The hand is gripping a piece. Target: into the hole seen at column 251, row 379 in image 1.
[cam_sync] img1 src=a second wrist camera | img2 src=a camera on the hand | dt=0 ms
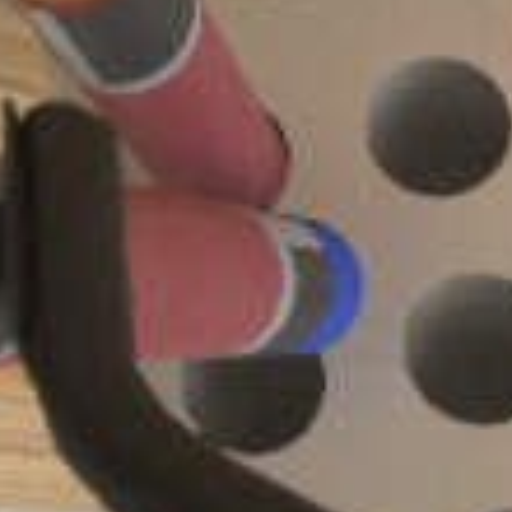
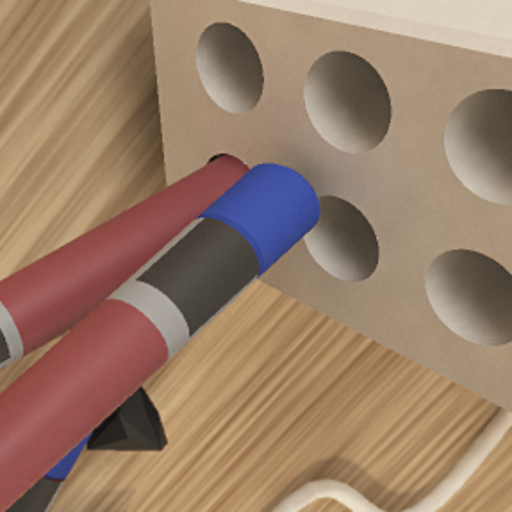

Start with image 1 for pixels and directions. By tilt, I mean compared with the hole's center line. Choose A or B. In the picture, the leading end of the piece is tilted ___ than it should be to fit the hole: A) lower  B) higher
B
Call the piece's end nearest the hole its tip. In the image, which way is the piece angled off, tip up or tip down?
Tip up
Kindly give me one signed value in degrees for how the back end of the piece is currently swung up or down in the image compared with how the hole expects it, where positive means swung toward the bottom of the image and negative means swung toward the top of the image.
+10°
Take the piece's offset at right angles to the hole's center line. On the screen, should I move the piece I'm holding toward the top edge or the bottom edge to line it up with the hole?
bottom
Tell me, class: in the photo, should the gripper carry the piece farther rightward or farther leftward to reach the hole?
It should carry it farther leftward.
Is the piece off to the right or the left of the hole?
It's off to the right.
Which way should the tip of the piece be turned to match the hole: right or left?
Left
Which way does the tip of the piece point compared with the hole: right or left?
Right
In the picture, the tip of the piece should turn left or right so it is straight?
left
